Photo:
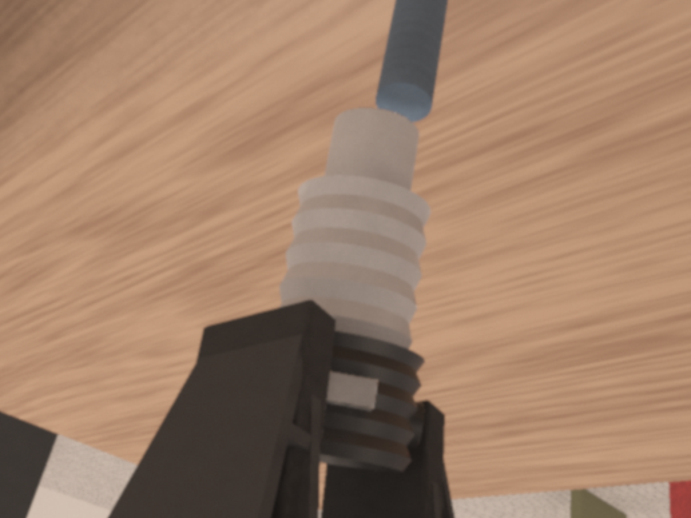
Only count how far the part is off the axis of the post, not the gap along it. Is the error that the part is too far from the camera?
No
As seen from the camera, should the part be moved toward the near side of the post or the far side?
far
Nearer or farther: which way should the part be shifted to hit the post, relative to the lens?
Farther
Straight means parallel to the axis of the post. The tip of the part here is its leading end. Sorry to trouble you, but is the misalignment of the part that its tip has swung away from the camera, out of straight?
No
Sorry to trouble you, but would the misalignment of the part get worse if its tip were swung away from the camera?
No
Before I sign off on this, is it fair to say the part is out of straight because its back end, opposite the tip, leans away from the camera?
Yes
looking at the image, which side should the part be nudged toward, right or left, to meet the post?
right
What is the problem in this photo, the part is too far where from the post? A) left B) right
A
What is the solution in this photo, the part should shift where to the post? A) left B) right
B
